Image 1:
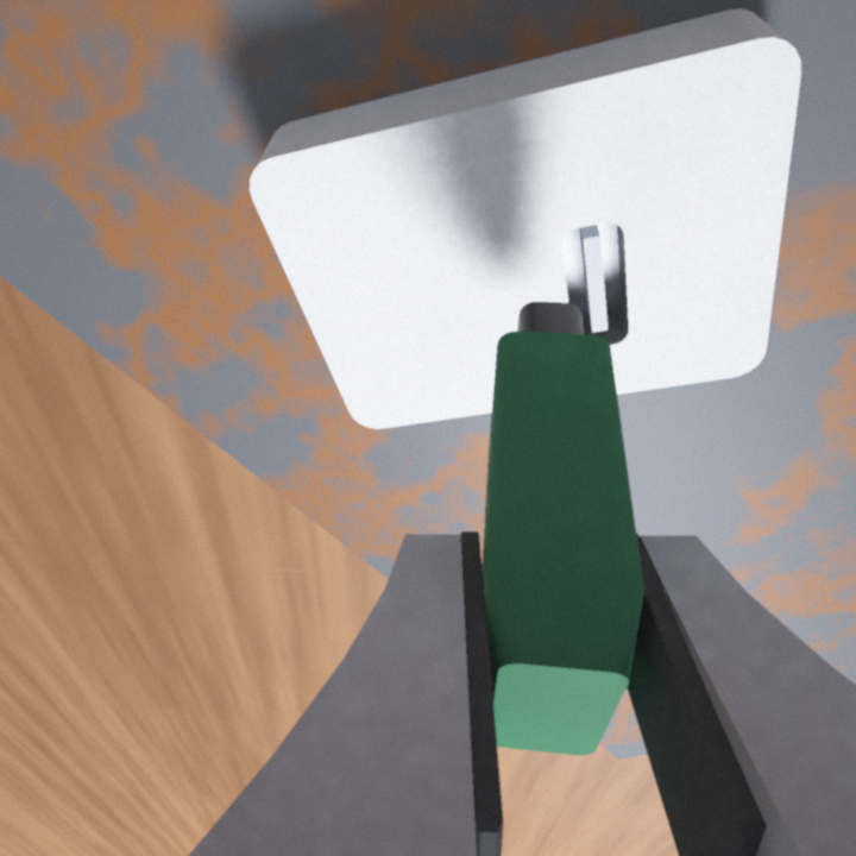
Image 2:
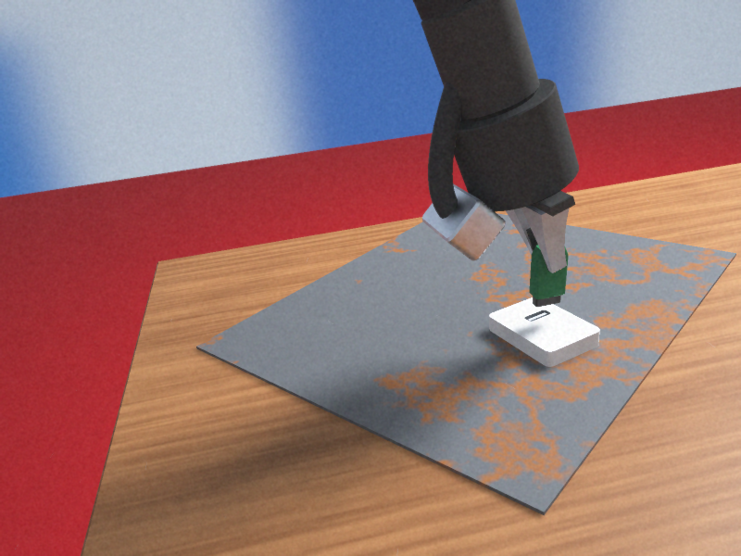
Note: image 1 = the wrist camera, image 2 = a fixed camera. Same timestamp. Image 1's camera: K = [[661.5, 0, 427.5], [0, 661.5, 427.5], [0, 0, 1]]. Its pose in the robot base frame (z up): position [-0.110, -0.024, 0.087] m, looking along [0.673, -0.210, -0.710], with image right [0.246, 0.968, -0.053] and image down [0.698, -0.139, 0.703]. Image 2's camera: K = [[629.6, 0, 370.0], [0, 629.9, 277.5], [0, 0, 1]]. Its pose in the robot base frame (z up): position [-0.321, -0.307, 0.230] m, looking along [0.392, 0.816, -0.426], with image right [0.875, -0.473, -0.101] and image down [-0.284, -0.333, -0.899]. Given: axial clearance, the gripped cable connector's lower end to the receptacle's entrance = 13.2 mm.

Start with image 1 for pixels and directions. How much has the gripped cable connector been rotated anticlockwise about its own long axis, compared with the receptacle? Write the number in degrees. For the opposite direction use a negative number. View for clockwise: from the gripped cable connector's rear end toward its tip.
-14
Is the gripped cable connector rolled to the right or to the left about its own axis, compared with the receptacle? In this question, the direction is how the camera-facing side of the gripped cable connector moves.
right
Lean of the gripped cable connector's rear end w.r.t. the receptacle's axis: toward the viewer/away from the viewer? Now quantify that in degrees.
0°
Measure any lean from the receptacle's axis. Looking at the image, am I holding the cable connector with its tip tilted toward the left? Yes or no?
No
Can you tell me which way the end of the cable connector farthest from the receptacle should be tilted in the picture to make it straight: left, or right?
Right
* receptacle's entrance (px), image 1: (596, 290)
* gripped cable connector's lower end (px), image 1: (542, 364)
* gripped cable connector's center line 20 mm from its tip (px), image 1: (545, 494)
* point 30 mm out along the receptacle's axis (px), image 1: (635, 457)
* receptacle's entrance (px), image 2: (537, 315)
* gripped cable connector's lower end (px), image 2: (546, 302)
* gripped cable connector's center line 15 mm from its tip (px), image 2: (547, 282)
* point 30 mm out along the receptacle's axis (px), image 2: (538, 276)
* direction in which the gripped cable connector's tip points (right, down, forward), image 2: [0.07, 0.88, 0.47]
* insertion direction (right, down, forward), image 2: [0.10, 0.90, 0.43]
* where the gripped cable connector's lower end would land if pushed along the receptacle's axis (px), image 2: (545, 320)
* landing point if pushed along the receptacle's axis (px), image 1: (535, 301)
